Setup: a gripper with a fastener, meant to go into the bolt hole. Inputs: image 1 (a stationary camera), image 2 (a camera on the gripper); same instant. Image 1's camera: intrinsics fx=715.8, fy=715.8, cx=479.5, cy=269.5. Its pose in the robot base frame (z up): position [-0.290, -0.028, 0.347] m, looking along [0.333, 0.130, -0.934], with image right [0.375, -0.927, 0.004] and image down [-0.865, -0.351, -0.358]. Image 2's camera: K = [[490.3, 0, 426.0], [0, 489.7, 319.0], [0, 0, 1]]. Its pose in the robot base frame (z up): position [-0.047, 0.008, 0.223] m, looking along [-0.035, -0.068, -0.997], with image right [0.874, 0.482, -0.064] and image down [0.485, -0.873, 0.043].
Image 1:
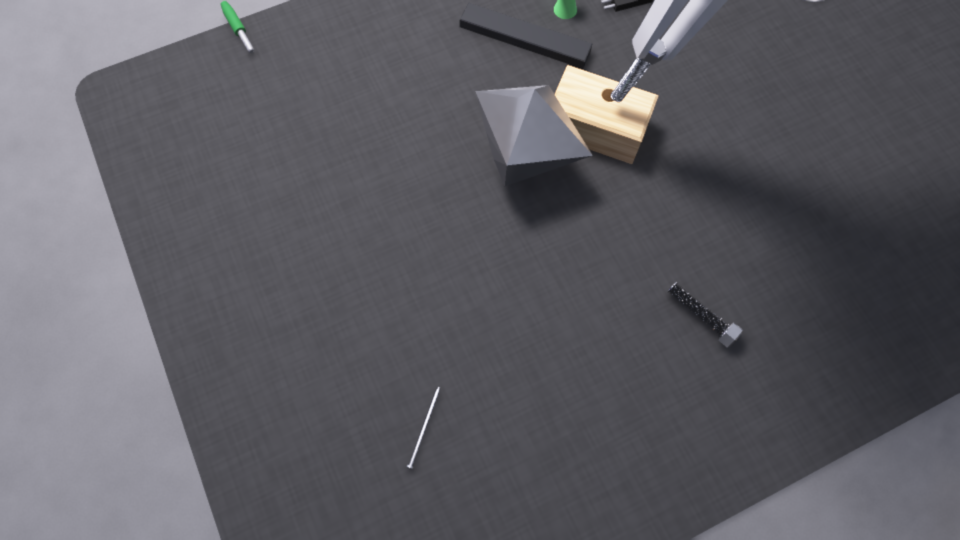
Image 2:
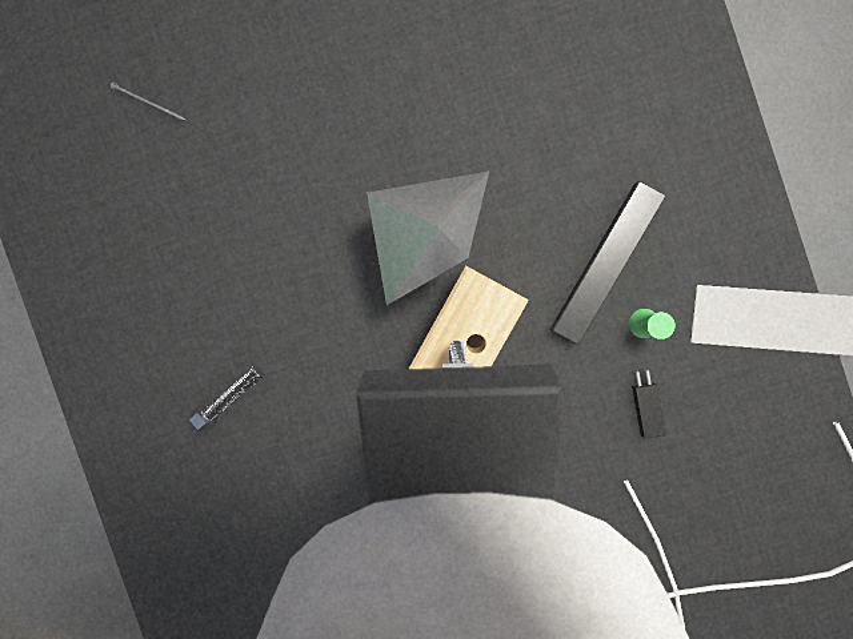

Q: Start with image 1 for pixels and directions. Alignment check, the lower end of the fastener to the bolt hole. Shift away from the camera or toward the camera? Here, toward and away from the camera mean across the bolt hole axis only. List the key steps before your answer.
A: Tip at (616, 97), bolt hole at (609, 94)
Gap along the axis ≈ 10.7 mm
Pushed straight in, it lands at (613, 107)
Its miss has a component of 11.2 px toward the camera
Scale that way ≈ 1.42 px/mm
Offset = 11.2 / 1.42 = 7.9 mm
Final answer: Away
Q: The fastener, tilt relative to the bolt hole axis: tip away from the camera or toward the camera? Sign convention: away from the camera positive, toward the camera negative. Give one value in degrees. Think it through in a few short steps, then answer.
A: Tip at (616, 97)
30 mm back along its center line: (641, 63)
If it were straight, that would be at (626, 64)
The difference has a component of 6.1 px away from the camera
At about 1.53 px/mm, that's 6.1 / 1.53 = 4.0 mm
Its tail end leans asin(4.0 / 30) = 8° that way, so its tip points toward the camera
Final answer: -8
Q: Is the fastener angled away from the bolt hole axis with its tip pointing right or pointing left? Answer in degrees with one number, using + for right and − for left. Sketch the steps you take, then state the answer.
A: Tip at (616, 97)
30 mm back along its center line: (641, 63)
If it were straight, that would be at (626, 64)
The difference has a component of 14.1 px right
At about 1.87 px/mm, that's 14.1 / 1.87 = 7.5 mm
Its tail end leans asin(7.5 / 30) = 14° that way, so its tip points left
Final answer: -14
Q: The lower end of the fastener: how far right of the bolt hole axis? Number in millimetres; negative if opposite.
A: 4.4
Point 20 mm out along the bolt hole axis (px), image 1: (615, 74)
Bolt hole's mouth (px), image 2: (476, 343)
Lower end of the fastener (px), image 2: (457, 347)
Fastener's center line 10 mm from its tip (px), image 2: (457, 355)
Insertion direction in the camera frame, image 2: [0.06, -0.04, 1.00]
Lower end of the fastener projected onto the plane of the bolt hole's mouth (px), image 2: (457, 345)
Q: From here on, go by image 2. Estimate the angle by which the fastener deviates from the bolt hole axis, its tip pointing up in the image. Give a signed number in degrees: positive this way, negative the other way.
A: 16
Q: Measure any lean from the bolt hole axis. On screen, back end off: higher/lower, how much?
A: Lower, 16°
